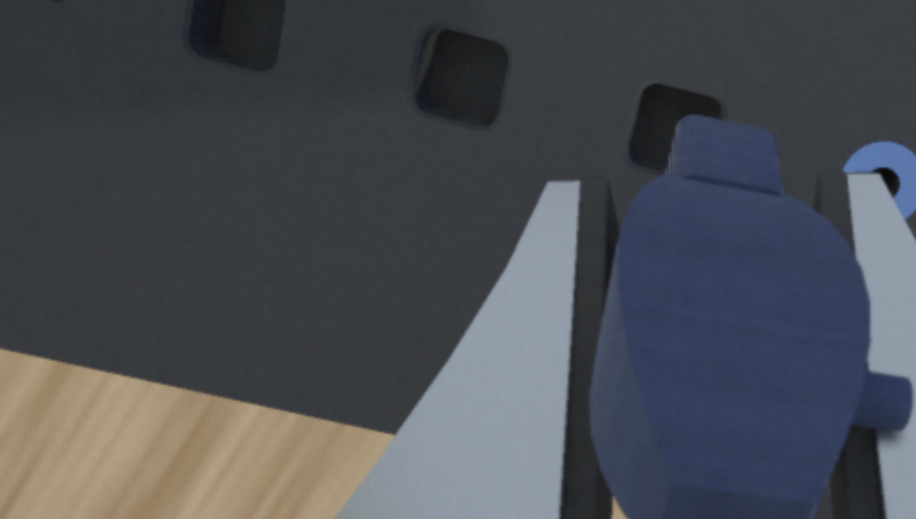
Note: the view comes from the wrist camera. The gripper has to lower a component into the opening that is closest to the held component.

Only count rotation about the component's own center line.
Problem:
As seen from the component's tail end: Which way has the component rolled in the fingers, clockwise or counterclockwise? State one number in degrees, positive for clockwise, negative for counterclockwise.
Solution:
14
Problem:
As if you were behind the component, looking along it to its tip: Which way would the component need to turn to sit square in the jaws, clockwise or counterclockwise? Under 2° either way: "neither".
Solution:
Counterclockwise
